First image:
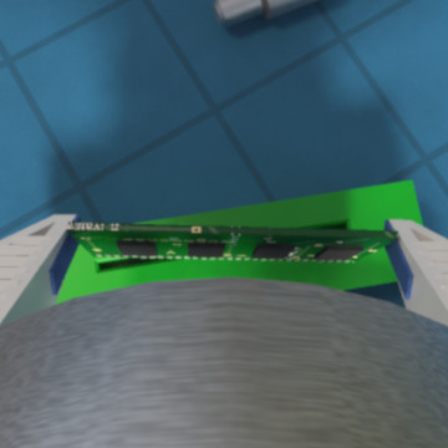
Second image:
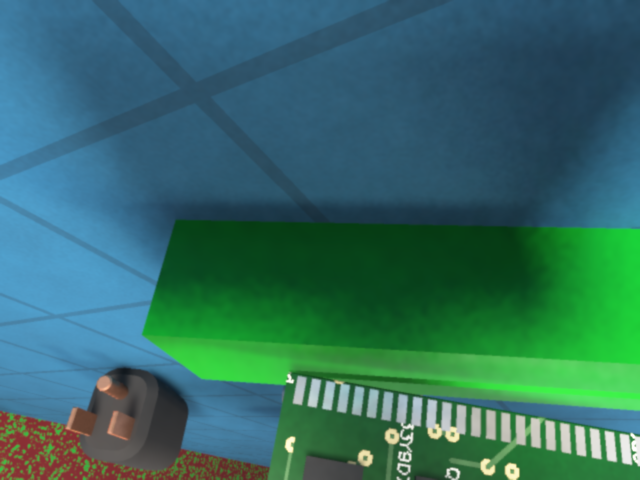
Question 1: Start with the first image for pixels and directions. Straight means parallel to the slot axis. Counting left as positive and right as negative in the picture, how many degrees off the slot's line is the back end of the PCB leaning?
-4°
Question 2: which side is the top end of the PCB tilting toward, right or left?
right
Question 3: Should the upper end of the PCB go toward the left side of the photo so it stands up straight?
Yes
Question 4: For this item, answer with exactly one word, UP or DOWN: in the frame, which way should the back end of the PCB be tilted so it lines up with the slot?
DOWN
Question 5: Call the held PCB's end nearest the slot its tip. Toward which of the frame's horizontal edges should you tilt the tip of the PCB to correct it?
Toward the top edge
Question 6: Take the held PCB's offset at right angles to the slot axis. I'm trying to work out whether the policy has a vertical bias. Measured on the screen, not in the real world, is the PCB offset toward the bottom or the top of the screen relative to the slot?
Bottom
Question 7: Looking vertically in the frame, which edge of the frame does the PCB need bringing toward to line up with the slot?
The top edge
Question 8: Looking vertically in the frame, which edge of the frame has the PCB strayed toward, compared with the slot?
The bottom edge
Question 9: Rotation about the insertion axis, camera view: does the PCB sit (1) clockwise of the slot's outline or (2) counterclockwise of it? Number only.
1
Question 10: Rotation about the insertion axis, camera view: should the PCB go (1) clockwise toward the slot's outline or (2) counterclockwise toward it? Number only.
2
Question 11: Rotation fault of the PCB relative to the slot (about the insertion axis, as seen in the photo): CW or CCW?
CW
